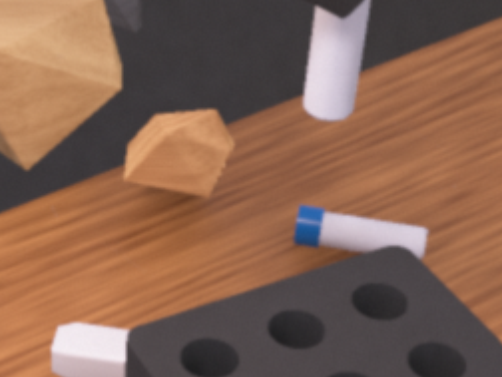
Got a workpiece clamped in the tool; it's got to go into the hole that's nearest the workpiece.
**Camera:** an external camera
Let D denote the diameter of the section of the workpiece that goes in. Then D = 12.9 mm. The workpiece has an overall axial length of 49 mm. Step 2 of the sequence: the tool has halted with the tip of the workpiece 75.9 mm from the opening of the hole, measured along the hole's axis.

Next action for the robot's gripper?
It's lined up and straight, so push it straight in.
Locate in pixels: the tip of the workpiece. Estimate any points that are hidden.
[327, 108]
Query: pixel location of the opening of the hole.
[296, 329]
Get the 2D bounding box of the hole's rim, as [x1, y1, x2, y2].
[267, 309, 325, 349]
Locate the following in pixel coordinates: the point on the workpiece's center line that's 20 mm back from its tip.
[337, 41]
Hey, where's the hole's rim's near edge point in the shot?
[293, 348]
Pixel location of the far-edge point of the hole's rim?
[299, 310]
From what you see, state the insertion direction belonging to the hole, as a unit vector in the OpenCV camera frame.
[-0.05, 0.74, 0.67]
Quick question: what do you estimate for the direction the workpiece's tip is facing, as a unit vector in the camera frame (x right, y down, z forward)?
[-0.05, 0.74, 0.67]
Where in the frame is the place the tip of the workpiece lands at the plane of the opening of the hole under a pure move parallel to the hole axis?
[296, 327]
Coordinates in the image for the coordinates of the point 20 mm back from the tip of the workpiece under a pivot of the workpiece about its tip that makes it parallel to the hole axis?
[337, 41]
